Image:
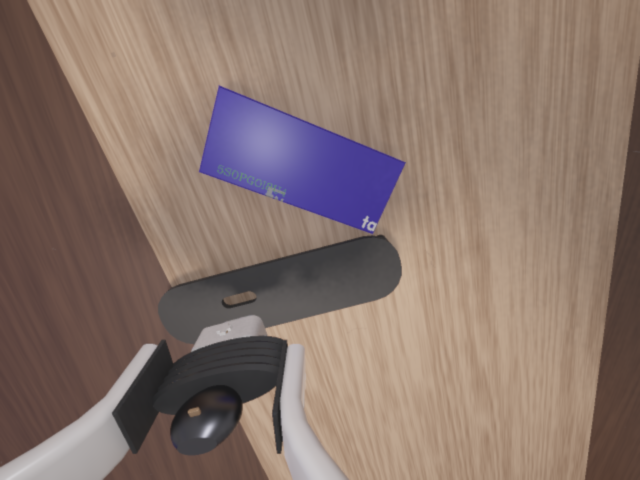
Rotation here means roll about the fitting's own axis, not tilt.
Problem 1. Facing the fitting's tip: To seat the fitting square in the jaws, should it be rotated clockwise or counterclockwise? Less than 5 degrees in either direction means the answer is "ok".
Counterclockwise

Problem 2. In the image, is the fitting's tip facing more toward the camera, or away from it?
Away
